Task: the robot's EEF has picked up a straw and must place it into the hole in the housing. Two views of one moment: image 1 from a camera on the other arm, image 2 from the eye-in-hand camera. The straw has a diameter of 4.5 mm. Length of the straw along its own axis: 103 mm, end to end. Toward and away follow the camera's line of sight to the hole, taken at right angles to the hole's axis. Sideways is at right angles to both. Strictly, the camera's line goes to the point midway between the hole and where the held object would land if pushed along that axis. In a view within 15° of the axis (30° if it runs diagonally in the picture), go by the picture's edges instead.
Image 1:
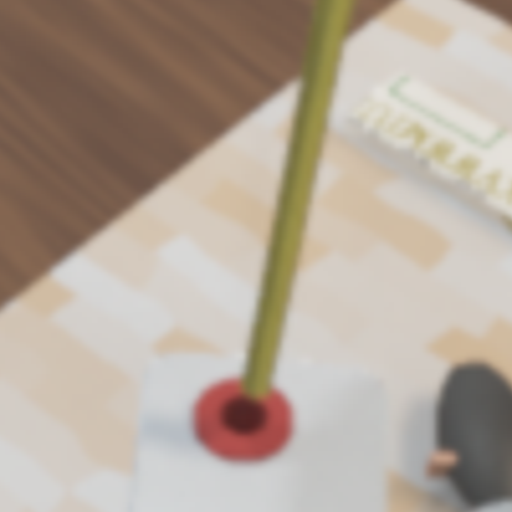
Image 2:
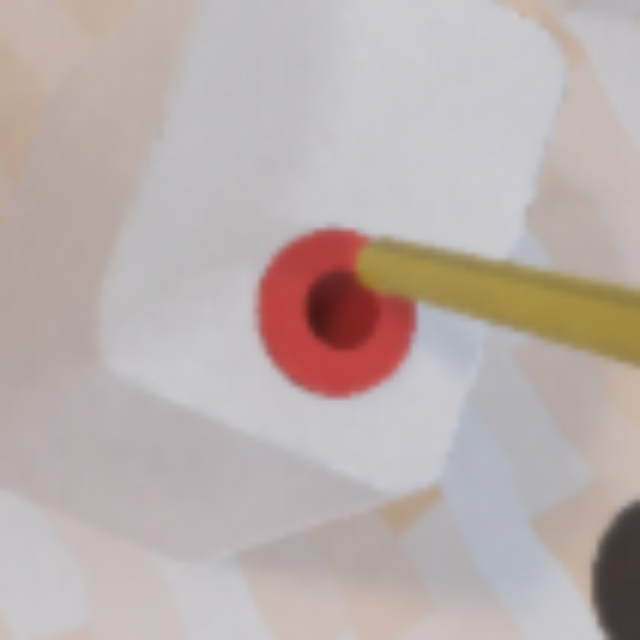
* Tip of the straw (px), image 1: (255, 388)
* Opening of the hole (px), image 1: (243, 415)
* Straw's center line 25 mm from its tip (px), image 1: (288, 227)
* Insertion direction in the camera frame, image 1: [0.07, 0.57, 0.82]
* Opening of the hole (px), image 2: (342, 310)
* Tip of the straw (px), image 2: (382, 263)
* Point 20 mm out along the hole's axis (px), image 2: (452, 253)
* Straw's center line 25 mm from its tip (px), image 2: (469, 285)
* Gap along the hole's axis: 9 mm
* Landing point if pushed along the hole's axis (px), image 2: (337, 287)
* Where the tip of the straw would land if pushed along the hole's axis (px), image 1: (250, 425)
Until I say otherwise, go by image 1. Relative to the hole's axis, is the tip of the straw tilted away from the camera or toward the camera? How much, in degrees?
21° toward
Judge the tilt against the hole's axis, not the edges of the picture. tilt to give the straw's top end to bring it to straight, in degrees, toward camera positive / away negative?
+21°
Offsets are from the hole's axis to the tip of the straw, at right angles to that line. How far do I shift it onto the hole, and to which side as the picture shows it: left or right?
1 mm to the left
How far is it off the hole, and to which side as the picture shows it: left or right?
1 mm to the right
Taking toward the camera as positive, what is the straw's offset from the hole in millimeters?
2 mm
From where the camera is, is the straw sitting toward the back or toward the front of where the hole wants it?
front
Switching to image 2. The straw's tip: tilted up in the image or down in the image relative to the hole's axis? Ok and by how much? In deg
10° up
